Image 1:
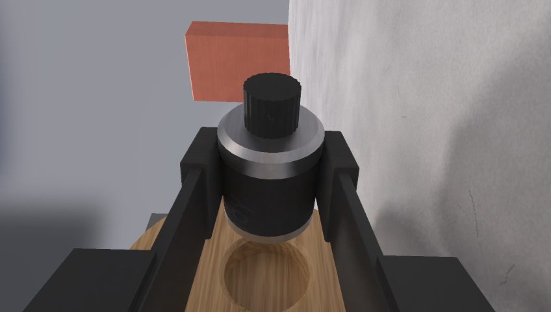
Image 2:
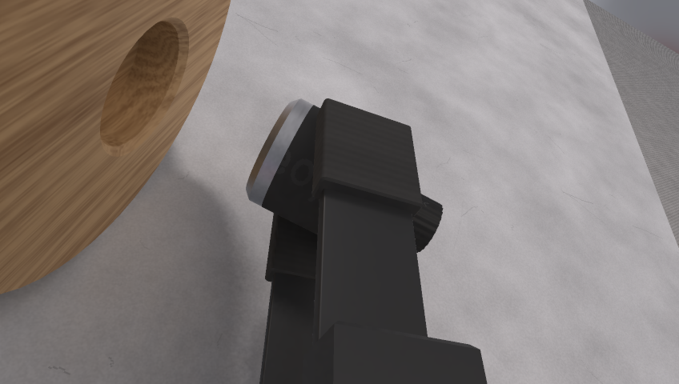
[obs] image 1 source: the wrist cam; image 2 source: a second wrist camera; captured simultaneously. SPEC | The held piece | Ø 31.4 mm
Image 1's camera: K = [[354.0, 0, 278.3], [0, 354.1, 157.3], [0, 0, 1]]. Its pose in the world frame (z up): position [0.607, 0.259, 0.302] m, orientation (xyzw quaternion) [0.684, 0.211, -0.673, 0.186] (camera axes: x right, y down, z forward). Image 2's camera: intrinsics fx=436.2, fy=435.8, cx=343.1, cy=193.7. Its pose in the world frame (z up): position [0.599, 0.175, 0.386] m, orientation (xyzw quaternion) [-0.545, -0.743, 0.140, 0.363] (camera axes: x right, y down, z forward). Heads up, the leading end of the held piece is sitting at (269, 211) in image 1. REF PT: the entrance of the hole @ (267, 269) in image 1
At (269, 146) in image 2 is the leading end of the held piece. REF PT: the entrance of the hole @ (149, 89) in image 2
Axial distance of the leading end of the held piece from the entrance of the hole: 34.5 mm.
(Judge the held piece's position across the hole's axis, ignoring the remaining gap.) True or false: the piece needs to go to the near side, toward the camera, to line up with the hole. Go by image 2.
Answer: True
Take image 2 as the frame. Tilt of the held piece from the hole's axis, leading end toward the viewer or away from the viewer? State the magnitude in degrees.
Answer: 0°
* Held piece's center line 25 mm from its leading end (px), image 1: (270, 157)
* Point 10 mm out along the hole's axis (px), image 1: (267, 255)
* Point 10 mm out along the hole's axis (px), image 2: (184, 107)
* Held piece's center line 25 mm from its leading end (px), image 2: (349, 187)
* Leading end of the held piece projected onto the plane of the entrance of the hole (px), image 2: (153, 86)
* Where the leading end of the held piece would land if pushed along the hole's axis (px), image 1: (267, 265)
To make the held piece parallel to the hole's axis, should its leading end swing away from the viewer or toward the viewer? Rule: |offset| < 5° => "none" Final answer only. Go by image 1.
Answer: none
